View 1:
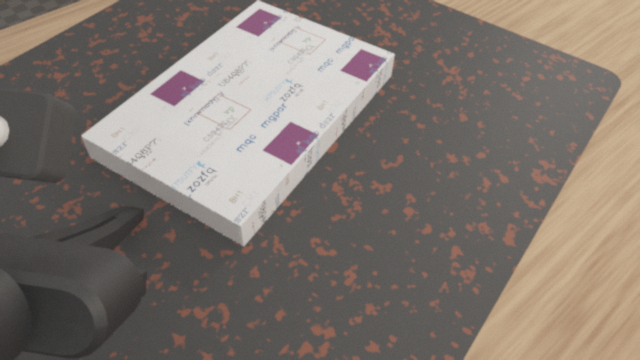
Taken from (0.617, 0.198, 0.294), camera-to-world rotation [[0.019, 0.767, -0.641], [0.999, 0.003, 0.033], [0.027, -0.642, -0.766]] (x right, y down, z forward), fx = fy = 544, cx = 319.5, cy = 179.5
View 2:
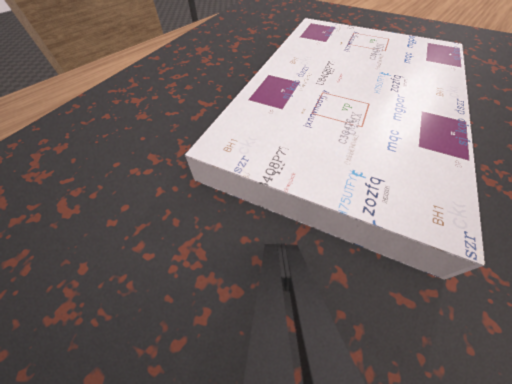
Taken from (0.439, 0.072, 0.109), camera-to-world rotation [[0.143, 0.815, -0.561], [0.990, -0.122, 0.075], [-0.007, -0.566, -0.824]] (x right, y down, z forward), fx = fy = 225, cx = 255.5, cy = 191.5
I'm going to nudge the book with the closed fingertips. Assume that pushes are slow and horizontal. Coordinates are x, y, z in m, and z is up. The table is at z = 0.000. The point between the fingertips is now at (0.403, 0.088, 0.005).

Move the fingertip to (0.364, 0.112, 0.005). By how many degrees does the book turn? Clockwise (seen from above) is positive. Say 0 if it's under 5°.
0

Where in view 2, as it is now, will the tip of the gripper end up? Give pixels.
(308, 180)

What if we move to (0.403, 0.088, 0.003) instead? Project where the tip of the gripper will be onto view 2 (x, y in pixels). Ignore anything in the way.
(280, 250)

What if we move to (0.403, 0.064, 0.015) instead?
(227, 249)
